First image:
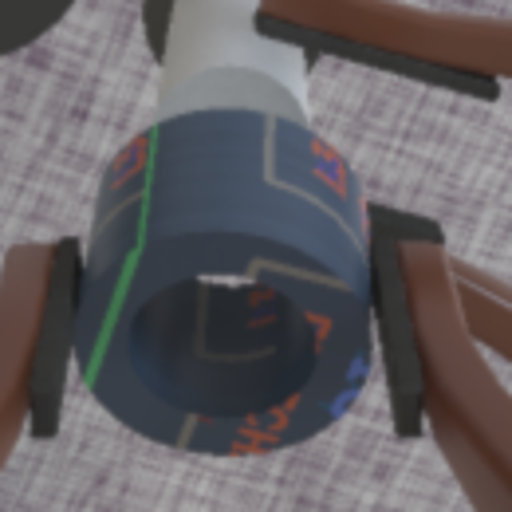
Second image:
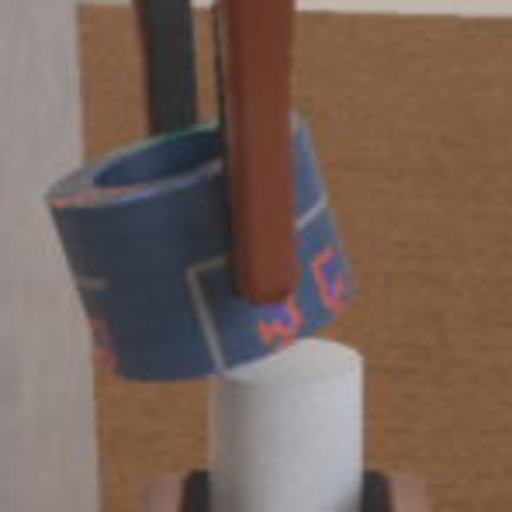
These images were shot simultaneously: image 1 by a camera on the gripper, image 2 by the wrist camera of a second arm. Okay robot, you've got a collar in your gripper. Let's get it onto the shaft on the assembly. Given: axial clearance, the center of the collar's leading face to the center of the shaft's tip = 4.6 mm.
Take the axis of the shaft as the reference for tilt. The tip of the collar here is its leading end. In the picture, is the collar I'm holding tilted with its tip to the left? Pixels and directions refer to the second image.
No

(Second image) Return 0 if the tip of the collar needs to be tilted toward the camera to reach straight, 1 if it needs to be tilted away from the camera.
0

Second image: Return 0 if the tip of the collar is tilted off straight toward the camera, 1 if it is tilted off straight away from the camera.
1

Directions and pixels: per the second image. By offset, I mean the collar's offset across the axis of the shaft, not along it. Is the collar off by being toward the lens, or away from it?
Toward the lens, 1.8 mm.

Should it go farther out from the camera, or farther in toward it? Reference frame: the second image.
Farther out from the camera, 1.8 mm.
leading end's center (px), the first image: [230, 218]
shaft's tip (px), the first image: [230, 142]
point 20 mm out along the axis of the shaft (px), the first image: [227, 217]
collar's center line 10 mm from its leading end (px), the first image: [226, 284]
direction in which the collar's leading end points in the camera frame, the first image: [0.06, -0.51, 0.86]
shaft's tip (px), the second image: [285, 359]
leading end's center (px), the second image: [227, 323]
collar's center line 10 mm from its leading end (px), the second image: [199, 235]
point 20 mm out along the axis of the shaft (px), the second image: [285, 174]
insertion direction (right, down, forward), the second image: [0.00, 0.98, 0.20]
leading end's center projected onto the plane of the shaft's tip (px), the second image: [228, 365]
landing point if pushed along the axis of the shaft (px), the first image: [231, 201]
